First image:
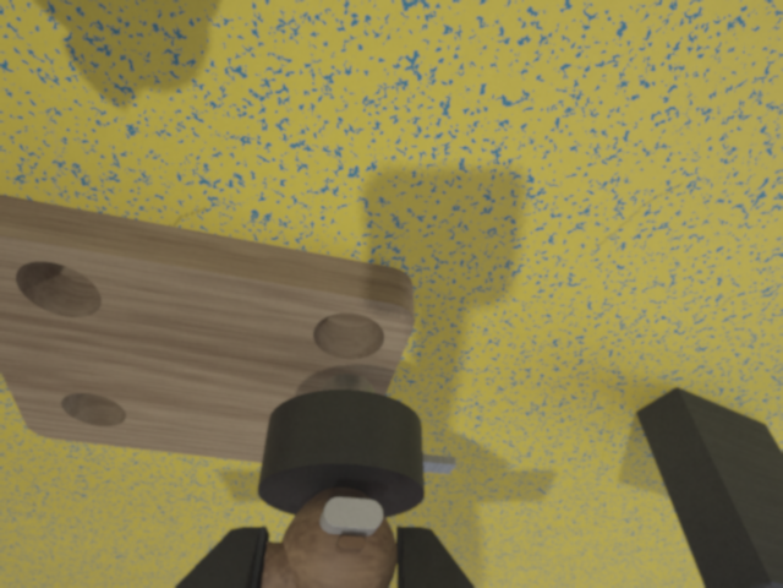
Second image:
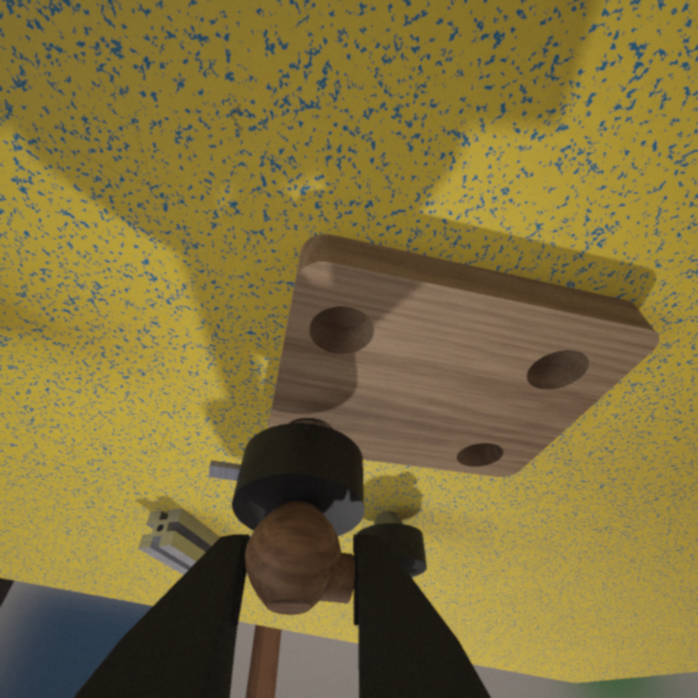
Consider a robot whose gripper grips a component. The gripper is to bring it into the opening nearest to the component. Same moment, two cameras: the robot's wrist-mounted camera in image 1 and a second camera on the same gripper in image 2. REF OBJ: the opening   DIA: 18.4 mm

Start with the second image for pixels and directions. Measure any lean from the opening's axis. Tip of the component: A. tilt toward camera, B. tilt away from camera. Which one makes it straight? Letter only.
A
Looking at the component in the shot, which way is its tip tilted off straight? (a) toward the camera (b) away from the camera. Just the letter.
b
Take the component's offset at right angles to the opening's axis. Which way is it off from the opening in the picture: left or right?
Left
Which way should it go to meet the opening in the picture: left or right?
Right
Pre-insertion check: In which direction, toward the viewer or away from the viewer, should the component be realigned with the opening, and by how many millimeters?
Away from the viewer, 11.1 mm
